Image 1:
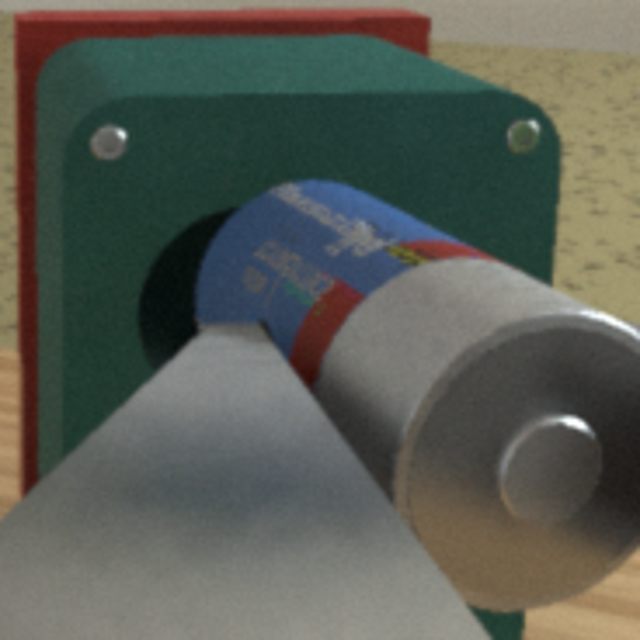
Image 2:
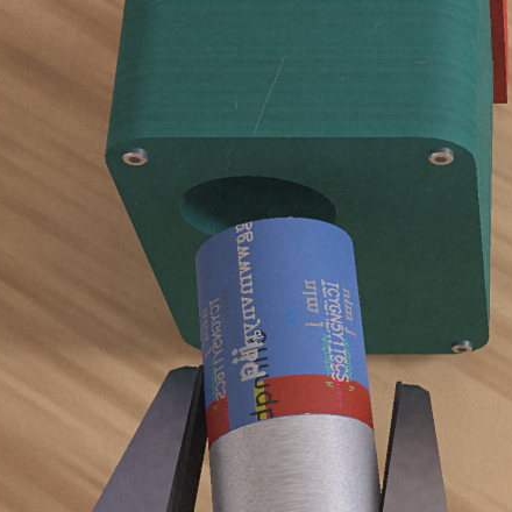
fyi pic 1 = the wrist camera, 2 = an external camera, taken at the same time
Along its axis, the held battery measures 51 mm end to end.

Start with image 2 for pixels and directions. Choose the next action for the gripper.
Swing the held battery's tail end 9° left, pivoting on its leading end. Move the held battery 3.3 mm left and 6.4 mm away from the camera. Then push it straight in.
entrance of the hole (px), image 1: (247, 313)
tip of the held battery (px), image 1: (303, 291)
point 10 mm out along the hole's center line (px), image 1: (264, 339)
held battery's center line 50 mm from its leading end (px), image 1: (544, 466)
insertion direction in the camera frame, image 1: [-0.09, -0.23, 0.97]
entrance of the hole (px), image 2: (258, 211)
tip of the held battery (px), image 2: (274, 251)
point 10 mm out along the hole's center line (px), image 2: (253, 264)
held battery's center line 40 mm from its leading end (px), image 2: (295, 482)
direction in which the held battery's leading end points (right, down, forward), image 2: [-0.15, -0.85, 0.50]
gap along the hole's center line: 10.2 mm
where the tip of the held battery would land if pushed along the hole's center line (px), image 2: (278, 196)
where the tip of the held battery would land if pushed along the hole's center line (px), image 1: (283, 266)
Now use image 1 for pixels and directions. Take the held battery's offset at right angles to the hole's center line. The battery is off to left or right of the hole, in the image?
Right
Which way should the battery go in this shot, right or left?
It should go left.
